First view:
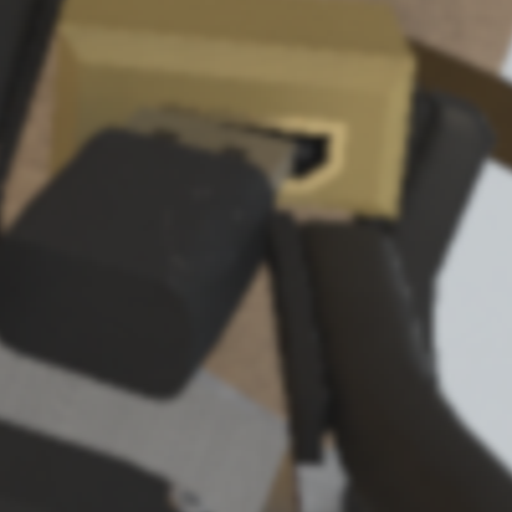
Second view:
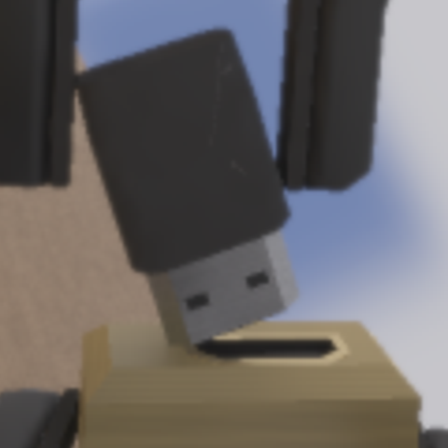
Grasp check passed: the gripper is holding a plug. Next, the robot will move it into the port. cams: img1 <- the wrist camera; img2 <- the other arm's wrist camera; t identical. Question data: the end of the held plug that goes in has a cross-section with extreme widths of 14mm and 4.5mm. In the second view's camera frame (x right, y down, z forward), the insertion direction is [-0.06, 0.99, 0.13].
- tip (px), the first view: (214, 146)
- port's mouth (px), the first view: (248, 150)
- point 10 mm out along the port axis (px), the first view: (255, 208)
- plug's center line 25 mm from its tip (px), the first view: (102, 294)
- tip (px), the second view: (235, 320)
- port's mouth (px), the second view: (267, 348)
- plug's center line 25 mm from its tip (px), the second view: (162, 86)
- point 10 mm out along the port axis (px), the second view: (274, 252)
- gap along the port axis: 2 mm
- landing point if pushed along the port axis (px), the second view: (233, 343)
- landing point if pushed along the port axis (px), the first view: (213, 133)

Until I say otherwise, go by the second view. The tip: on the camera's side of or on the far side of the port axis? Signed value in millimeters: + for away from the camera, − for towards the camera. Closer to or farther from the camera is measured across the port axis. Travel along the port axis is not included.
+1

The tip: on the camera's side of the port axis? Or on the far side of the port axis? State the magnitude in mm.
far side, 1 mm

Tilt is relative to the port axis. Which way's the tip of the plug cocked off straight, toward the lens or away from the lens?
Away

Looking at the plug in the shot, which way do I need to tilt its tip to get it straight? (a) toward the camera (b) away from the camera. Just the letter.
a

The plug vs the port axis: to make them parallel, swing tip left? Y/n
yes

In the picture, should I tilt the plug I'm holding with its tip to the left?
Yes
